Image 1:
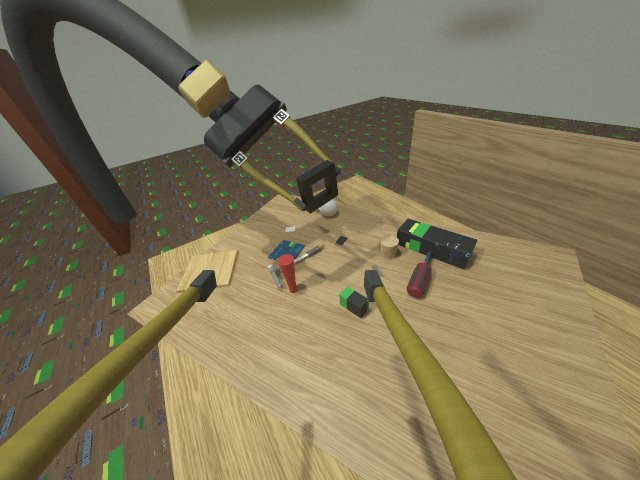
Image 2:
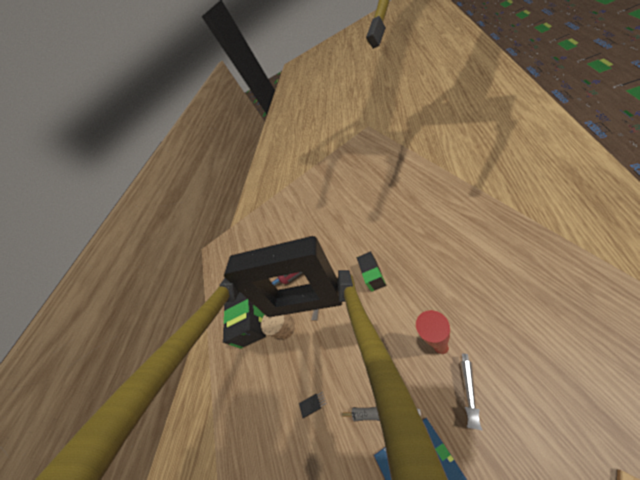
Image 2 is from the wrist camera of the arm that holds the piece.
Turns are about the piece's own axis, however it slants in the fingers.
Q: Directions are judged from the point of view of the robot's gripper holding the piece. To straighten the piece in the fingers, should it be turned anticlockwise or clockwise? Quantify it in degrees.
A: Clockwise, 19 deg
